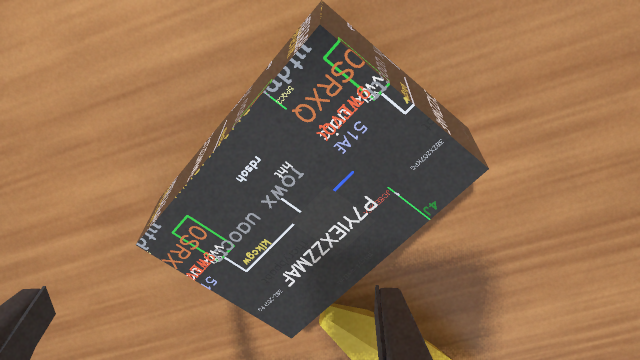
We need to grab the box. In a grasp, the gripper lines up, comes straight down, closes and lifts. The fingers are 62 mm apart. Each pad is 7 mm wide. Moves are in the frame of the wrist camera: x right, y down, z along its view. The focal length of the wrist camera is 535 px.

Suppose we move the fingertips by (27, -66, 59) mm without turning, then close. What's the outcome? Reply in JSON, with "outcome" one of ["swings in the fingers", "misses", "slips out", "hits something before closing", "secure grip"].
{"outcome": "slips out"}

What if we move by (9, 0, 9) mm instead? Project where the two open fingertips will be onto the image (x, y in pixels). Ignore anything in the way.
(118, 290) and (415, 289)
